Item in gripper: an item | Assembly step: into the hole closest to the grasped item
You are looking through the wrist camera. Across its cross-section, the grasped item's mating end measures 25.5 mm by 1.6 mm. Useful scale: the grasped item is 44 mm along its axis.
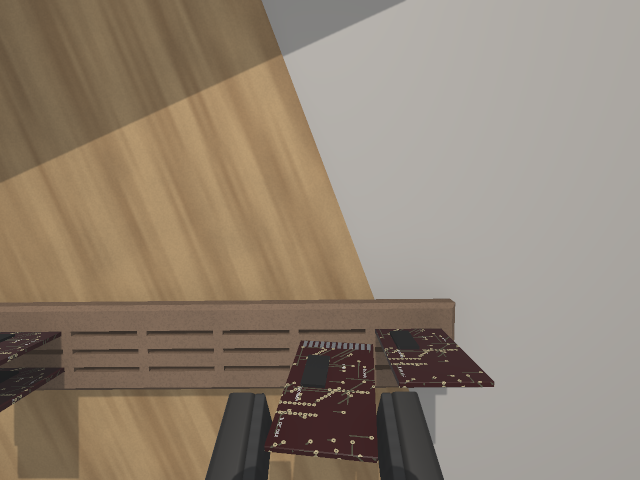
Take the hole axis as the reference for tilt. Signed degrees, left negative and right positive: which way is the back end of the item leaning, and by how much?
-8.3°
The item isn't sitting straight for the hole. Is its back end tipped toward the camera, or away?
Away
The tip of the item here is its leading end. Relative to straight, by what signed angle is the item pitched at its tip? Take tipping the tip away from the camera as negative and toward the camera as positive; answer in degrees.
+8.2°
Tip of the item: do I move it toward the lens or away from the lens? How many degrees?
Away from the lens, 8.2°
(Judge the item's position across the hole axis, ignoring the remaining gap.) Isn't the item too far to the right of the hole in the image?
Yes
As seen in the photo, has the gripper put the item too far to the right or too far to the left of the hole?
It has put it too far to the right.
